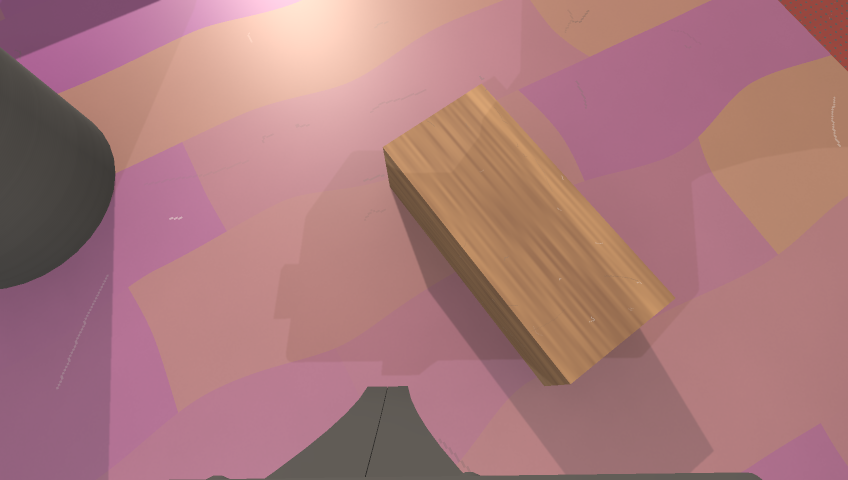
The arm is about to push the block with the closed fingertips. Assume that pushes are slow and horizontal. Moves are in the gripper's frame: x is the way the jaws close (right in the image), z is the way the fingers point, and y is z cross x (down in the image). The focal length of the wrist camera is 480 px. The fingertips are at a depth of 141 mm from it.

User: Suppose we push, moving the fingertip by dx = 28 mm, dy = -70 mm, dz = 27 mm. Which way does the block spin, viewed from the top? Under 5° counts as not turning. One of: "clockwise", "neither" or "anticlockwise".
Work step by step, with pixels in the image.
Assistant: The push goes from (388, 392) to (471, 162).
In the image, it goes mostly up.
The center of mass is at (512, 234). Projected to the push's height, it's at (510, 239).
The push's line passes left of the center of mass.
Pushing up, left of the center of mass, turns it clockwise.
Answer: clockwise
